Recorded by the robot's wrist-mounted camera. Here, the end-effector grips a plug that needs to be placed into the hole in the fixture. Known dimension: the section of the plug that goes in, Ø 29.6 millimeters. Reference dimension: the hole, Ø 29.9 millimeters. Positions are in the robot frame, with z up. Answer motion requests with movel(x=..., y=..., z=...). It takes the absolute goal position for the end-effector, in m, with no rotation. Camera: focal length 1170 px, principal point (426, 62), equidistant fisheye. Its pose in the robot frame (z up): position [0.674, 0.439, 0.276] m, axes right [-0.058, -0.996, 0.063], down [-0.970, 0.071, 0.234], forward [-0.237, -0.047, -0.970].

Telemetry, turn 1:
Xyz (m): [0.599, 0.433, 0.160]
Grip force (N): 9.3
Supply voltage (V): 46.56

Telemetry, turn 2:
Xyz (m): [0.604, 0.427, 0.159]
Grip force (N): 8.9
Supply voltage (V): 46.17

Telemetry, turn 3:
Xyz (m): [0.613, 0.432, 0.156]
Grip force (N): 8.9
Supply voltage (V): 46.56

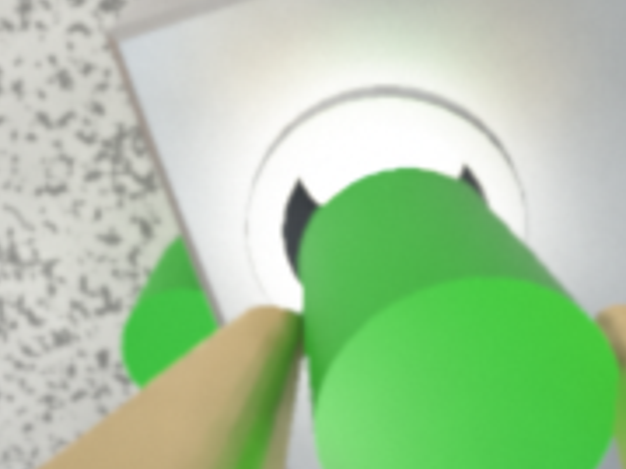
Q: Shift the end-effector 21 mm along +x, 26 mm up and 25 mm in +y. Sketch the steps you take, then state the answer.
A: Now at [0.613, 0.432, 0.156]
Move by [0.021, 0.025, 0.026]
x: 0.613 + 0.021 = 0.634
y: 0.432 + 0.025 = 0.457
z: 0.156 + 0.026 = 0.182
Answer: movel(x=0.634, y=0.457, z=0.182)
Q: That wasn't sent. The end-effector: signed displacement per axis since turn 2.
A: [0.009, 0.005, -0.003]
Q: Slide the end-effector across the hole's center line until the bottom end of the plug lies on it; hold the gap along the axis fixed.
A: movel(x=0.613, y=0.434, z=0.156)
